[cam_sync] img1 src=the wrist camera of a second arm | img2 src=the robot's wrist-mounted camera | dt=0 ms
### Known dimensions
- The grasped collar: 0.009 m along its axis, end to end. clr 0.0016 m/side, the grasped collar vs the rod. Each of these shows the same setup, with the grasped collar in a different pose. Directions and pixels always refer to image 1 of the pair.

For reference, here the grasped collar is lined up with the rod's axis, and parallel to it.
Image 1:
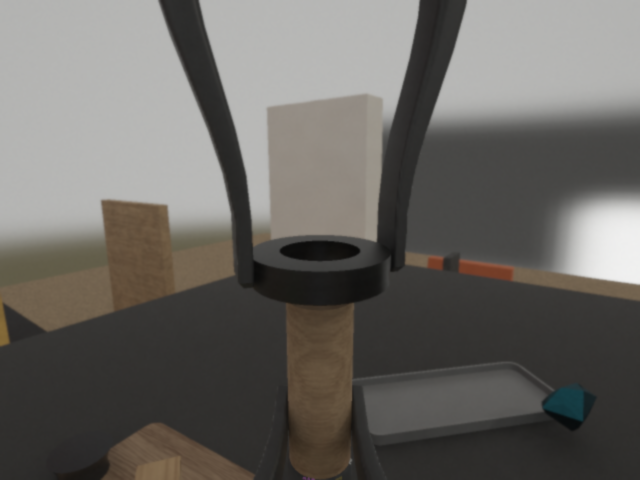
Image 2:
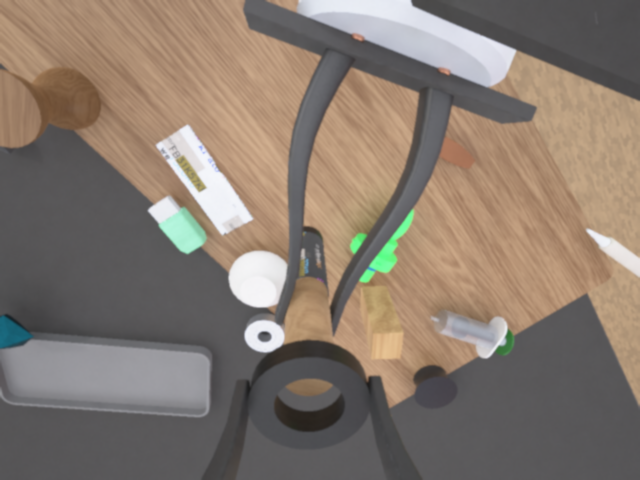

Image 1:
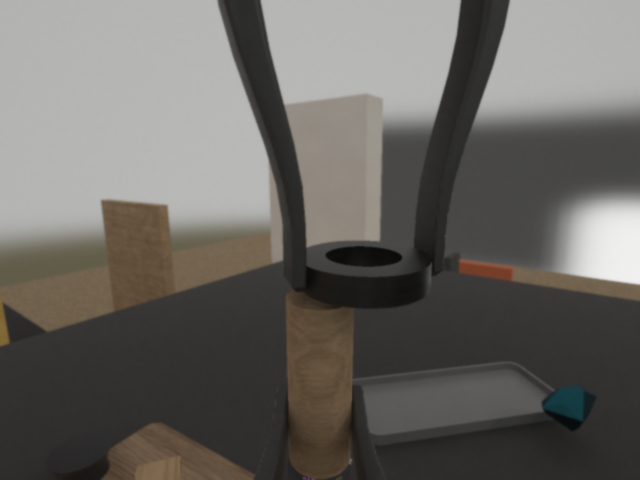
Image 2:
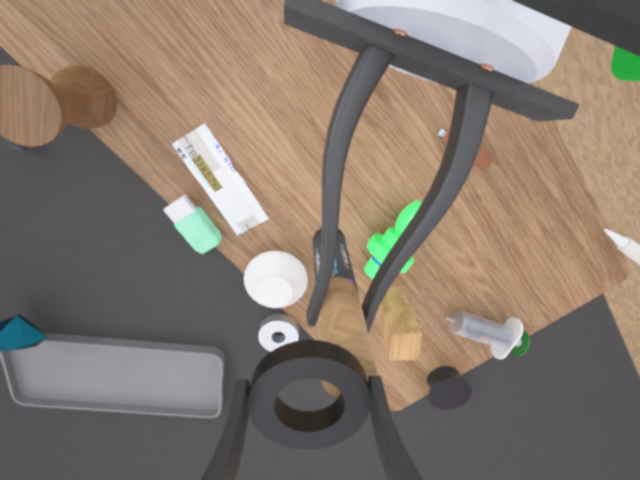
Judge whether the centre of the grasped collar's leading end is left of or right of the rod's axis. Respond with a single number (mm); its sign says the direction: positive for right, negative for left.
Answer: 12.6

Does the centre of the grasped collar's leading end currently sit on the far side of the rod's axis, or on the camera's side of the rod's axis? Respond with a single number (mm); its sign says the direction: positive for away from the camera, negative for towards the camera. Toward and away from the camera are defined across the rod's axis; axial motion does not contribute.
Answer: 6.4

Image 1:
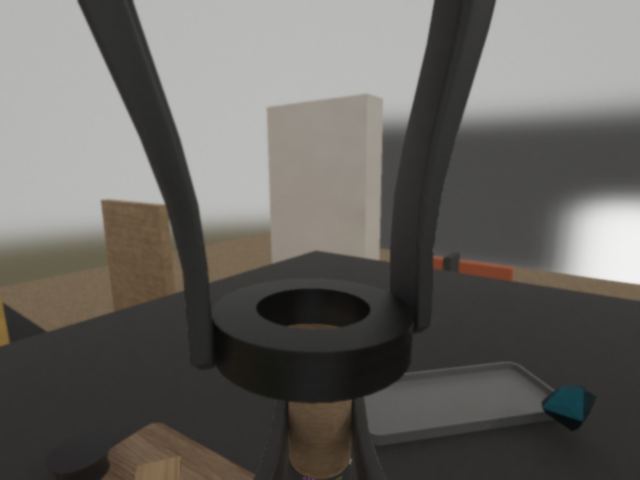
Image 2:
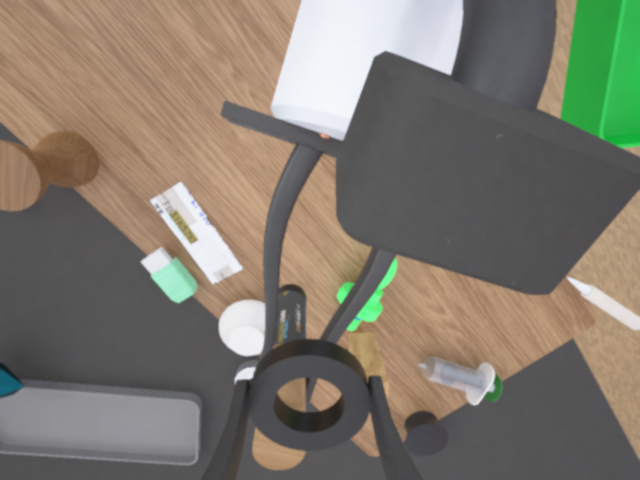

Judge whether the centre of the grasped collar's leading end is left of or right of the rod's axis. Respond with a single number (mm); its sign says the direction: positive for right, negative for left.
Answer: -1.8

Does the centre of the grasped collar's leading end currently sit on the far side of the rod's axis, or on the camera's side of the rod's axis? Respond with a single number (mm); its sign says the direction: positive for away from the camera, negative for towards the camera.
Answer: -32.4

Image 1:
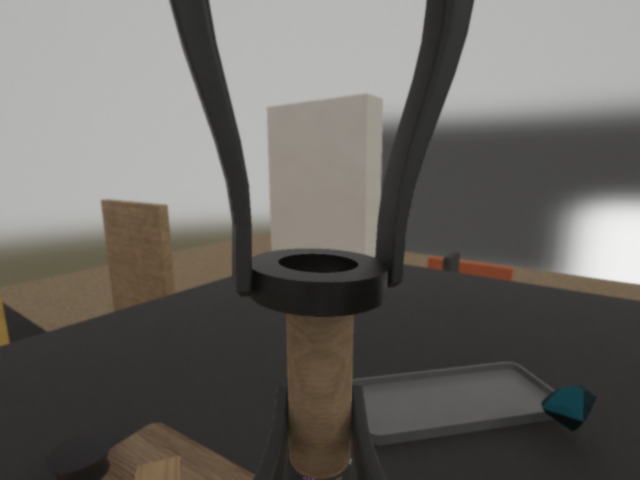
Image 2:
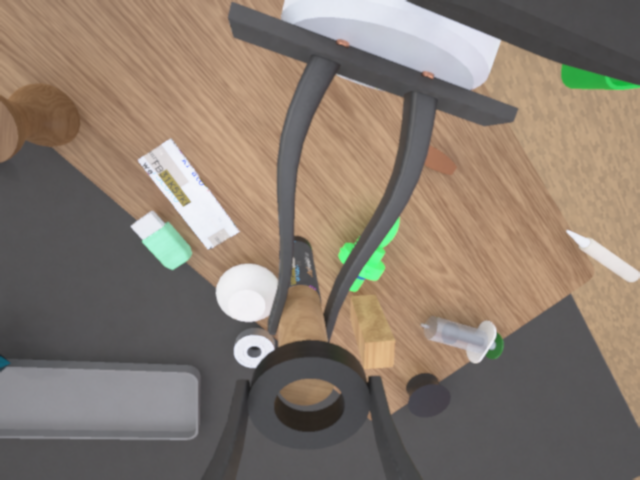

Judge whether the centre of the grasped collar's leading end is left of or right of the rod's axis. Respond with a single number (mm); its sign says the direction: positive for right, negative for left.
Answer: -0.8

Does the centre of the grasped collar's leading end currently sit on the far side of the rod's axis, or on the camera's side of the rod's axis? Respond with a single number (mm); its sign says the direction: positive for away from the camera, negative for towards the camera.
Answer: -0.3
